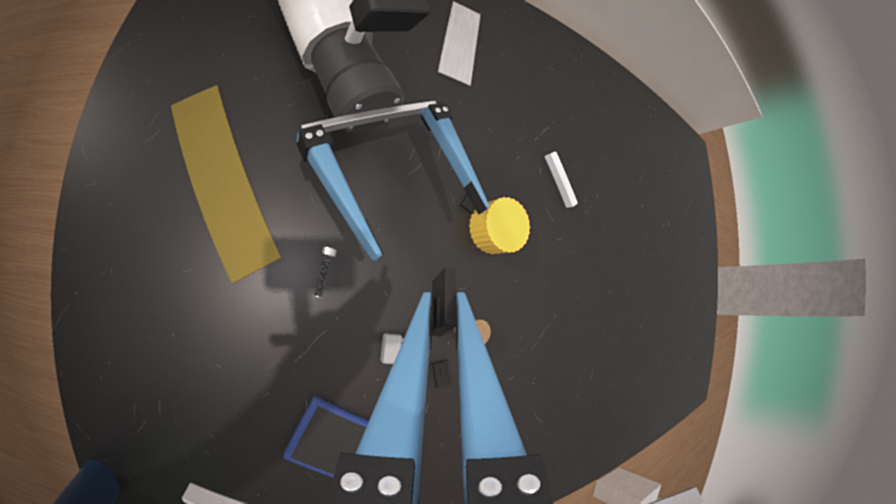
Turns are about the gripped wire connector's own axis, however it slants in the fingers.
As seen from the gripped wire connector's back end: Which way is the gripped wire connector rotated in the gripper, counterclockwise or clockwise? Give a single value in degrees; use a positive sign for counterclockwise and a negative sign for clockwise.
-25
